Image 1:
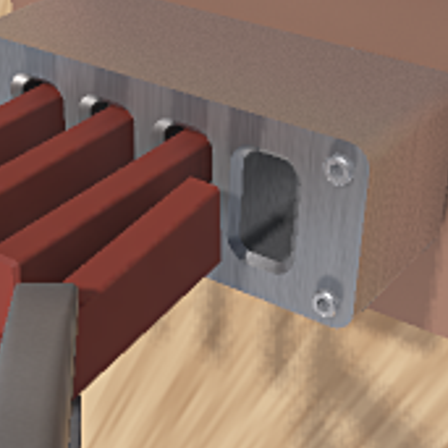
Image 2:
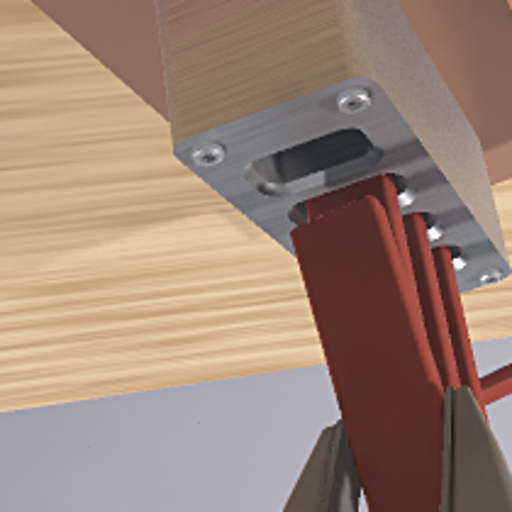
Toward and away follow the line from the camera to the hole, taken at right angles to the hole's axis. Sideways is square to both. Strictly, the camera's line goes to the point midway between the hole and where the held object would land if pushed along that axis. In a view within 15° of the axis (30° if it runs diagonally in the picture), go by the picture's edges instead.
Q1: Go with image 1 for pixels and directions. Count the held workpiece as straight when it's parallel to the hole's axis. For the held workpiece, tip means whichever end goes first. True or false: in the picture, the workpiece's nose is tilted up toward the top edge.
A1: True

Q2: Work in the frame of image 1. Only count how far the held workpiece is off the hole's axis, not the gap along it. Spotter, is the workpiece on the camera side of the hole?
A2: No

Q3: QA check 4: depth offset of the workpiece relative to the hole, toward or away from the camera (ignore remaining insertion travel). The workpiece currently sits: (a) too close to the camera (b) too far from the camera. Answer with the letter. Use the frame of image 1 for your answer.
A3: b

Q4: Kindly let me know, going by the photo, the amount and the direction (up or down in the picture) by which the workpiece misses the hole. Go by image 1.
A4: Up, 5.1 mm

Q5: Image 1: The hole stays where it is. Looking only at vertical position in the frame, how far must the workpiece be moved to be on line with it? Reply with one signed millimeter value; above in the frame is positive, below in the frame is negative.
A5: -5.1 mm

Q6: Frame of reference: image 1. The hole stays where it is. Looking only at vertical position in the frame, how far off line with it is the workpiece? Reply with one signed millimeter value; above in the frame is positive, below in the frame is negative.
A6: +5.1 mm

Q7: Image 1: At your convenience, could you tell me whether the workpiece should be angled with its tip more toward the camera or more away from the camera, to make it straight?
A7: Away

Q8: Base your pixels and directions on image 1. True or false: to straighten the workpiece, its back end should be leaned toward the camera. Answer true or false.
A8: true

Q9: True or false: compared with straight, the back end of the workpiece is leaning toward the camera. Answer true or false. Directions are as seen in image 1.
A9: false
